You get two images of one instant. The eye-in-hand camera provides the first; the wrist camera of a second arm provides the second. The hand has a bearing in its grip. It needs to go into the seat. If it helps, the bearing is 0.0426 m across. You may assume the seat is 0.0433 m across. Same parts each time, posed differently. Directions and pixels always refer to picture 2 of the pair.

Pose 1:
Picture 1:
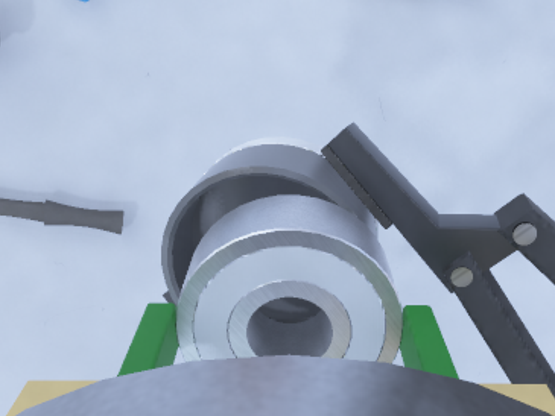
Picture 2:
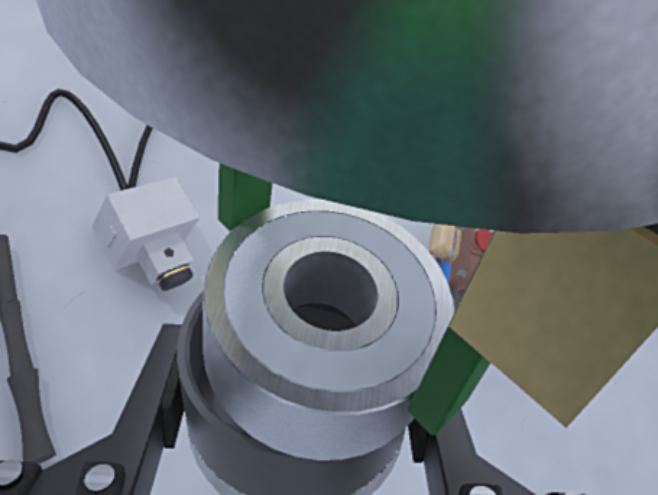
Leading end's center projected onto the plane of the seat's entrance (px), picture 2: (317, 358)
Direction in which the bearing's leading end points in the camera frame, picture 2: [-0.12, 0.76, 0.64]
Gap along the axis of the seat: 5.6 mm

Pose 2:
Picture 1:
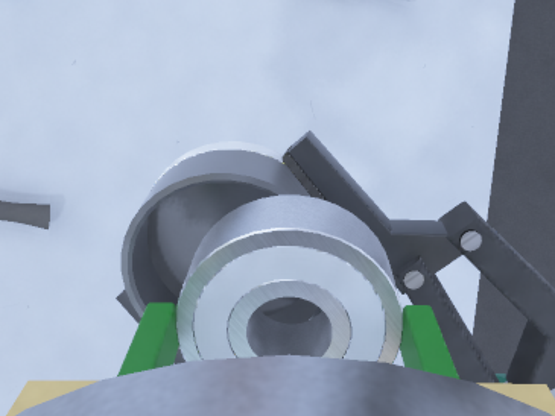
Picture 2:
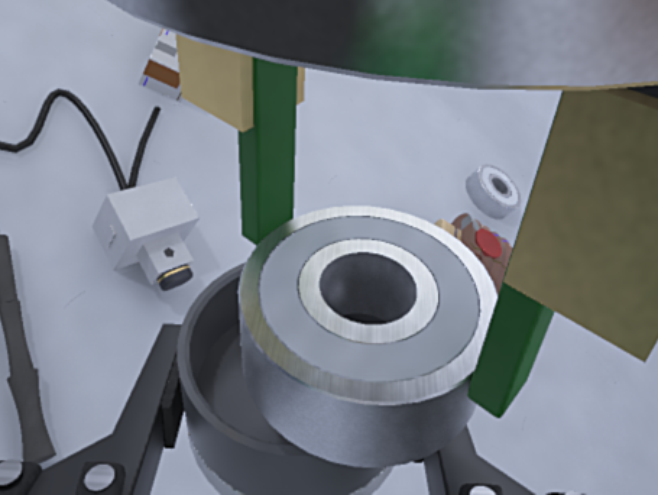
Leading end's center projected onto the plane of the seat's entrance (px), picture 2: (357, 376)
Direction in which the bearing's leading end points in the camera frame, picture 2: [-0.03, 0.84, 0.54]
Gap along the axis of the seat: 8.0 mm

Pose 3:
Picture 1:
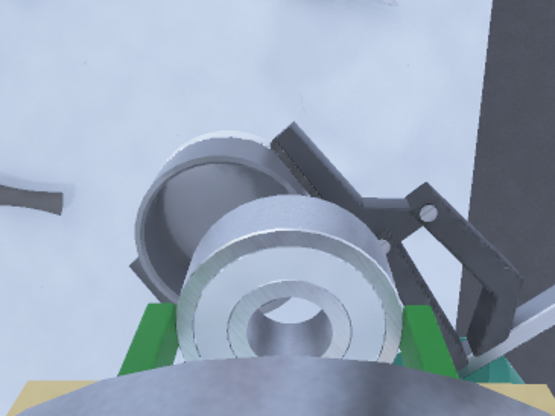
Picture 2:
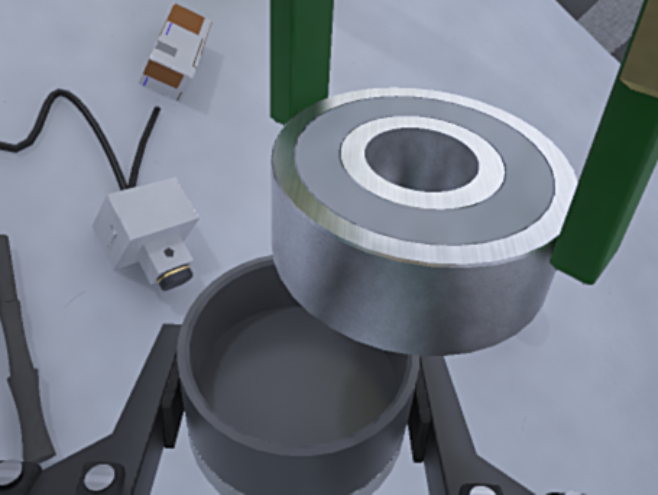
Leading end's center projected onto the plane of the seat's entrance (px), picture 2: (384, 372)
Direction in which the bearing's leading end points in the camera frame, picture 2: [-0.03, 0.83, 0.55]
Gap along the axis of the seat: 33.5 mm
